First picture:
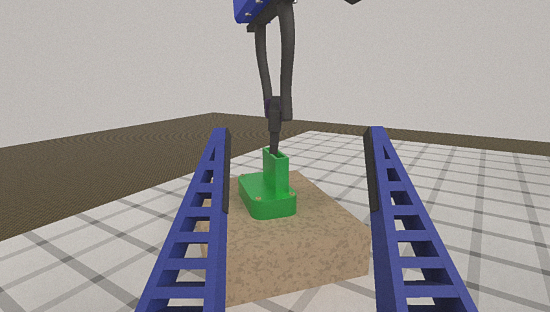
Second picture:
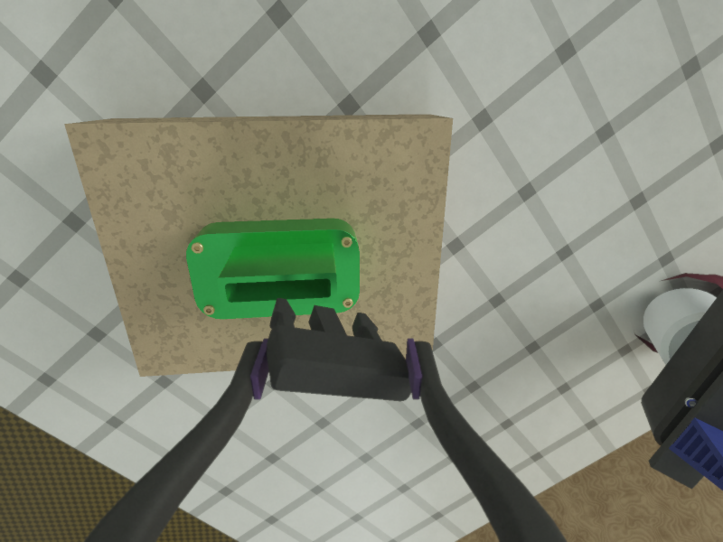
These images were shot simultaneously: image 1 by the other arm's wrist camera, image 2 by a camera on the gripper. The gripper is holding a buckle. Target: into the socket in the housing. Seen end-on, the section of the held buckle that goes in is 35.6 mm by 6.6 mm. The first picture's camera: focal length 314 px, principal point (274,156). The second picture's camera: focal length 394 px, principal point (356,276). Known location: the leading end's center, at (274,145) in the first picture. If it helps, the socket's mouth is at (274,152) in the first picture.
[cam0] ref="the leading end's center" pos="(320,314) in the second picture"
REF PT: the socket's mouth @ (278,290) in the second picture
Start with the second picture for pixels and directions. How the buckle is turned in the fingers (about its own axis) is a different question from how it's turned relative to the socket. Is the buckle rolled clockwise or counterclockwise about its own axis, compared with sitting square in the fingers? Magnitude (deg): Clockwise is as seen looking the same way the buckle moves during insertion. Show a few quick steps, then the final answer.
Across its leading end, its midline runs from (274,306) to (363,321)
Square in the fingers, that would run from (272,321) to (366,307)
So it's rolled about 20° clockwise
=> clockwise, 20 degrees
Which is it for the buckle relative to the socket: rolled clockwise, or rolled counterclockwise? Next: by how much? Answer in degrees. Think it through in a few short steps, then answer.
Across its leading end, its midline runs from (274,306) to (363,321)
Matched to the socket, that would run from (272,321) to (366,307)
So it's rolled about 20° clockwise
=> clockwise, 20 degrees
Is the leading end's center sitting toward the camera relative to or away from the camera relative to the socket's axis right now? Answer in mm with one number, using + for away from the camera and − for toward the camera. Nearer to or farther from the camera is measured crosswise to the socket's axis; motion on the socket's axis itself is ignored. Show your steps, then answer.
The second picture: leading end at (320,314), socket at (278,290)
The first picture: leading end at (274,145), socket at (274,152)
Let g be the gap along the axis, d the offset away from the second picture's camera, and s the offset to the right in the second picture
s ≈ 14.9 mm
In the second picture it looks 5.4 mm out along the axis: 0.46 g + 0.88 d - 0.1 s = 5.4
In the first picture it looks 5.5 mm out along the axis: 0.97 g - 0.04 d - 0.25 s = 5.5
Solving: g = 9.6 mm, d = 2.8 mm
=> 2.8
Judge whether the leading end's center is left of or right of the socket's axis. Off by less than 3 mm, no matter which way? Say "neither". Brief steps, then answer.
Leading end at (320,314), socket at (278,290)
Gap along the axis ≈ 9.8 mm
Pushed straight in, it lands at (320,300)
Its miss has a component of 42.5 px right
Scale that way ≈ 2.84 px/mm
Offset = 42.5 / 2.84 = 15.0 mm
=> right
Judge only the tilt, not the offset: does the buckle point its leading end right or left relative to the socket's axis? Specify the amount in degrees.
left, 11 degrees
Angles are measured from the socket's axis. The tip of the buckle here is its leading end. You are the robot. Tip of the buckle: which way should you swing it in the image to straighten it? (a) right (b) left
a
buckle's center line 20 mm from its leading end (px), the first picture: (275,122)
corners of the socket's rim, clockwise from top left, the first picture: (265,147), (272,147), (285,157), (277,158)
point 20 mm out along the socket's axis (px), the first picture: (274,129)
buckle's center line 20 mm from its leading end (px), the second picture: (334,348)
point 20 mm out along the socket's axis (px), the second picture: (273,320)
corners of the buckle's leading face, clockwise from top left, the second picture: (277,297), (366,313), (360,329), (271,315)
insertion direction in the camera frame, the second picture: [-0.09, -0.42, 0.90]
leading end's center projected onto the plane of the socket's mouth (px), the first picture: (274,157)
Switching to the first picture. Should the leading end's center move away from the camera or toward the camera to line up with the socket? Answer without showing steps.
away
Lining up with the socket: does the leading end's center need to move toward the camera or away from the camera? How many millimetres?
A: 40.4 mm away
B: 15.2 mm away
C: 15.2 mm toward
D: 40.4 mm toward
B
